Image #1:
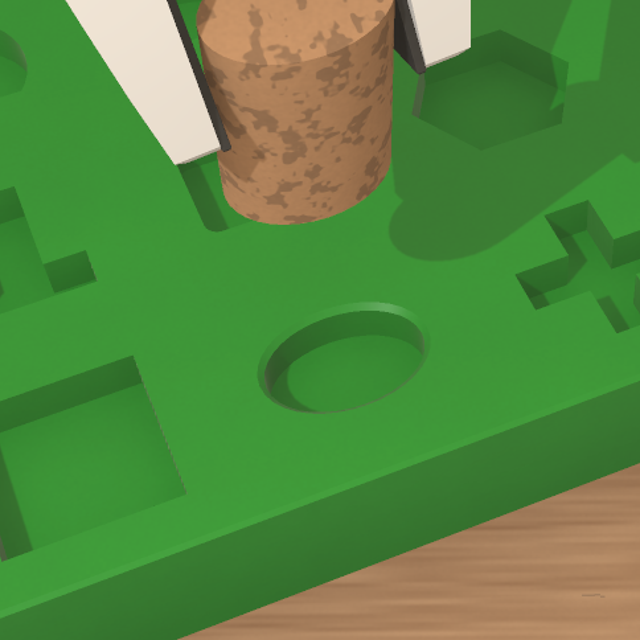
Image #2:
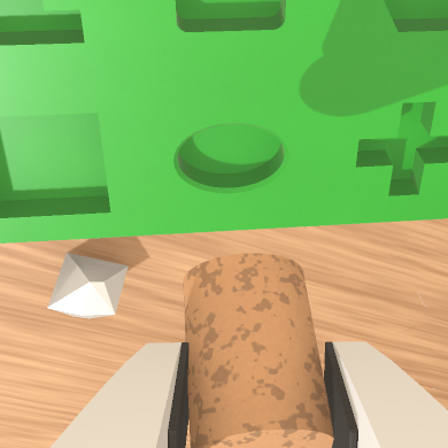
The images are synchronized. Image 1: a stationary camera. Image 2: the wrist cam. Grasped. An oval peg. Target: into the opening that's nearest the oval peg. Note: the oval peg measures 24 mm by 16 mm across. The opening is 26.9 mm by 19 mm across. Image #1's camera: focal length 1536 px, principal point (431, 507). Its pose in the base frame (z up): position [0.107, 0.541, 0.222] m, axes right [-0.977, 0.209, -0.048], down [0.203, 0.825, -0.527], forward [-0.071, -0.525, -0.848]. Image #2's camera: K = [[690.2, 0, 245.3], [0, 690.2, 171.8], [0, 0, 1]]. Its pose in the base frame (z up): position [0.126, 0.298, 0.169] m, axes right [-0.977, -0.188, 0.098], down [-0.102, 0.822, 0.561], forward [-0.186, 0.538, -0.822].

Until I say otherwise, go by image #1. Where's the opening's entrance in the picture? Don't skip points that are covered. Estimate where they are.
(344, 356)

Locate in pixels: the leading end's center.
(307, 170)

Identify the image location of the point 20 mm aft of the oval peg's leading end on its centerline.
(301, 80)

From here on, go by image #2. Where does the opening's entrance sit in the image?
(231, 159)

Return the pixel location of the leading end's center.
(243, 277)

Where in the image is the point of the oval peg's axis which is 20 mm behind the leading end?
(254, 370)

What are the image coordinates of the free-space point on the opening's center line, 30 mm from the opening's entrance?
(243, 235)

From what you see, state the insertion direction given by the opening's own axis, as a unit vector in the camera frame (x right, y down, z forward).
[-0.10, -0.56, 0.82]

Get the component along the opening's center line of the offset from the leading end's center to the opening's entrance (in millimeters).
42.8

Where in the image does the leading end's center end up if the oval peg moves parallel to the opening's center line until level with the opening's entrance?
(227, 160)

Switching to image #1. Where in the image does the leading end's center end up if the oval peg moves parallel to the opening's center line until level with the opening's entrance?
(338, 359)

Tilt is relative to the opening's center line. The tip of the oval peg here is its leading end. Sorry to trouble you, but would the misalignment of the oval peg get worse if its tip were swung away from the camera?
Yes

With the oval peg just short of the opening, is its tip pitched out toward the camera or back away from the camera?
Back away from the camera

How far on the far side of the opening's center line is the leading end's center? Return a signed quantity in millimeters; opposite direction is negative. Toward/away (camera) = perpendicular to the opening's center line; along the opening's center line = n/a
-0.5

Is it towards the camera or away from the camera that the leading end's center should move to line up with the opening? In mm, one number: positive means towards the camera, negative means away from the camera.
-0.5

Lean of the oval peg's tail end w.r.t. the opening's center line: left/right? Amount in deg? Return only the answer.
3 degrees right

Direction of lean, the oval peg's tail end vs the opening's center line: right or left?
Right

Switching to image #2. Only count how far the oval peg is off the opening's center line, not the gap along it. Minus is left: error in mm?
-1.1 mm

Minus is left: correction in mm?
1.1 mm
